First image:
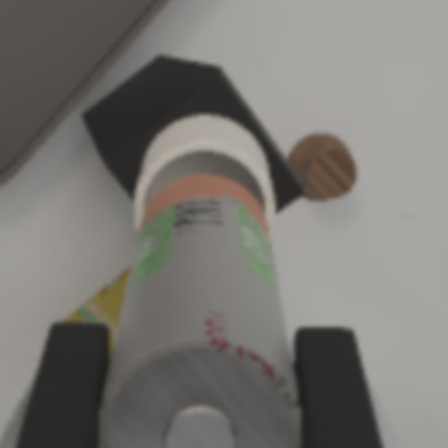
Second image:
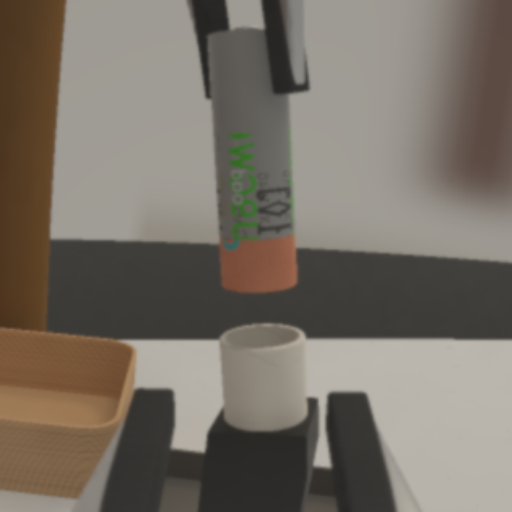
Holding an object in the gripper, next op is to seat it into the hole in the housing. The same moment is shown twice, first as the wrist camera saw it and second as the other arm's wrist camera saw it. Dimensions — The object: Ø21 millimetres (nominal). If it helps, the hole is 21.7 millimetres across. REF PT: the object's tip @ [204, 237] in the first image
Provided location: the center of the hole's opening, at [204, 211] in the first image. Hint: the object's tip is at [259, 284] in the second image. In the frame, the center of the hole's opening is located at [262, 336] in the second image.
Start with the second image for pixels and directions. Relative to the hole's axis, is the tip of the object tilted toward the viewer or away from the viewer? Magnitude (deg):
toward, 0.1 degrees
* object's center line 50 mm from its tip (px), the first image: [201, 358]
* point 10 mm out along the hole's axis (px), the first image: [203, 227]
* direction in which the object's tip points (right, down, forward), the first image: [0.02, -0.33, 0.94]
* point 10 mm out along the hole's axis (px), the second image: [260, 302]
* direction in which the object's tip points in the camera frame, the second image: [0.05, 0.94, 0.33]
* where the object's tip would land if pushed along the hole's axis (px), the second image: [261, 336]
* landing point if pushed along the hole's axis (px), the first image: [204, 212]

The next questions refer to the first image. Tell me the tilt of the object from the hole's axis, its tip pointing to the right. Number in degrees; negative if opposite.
0.1
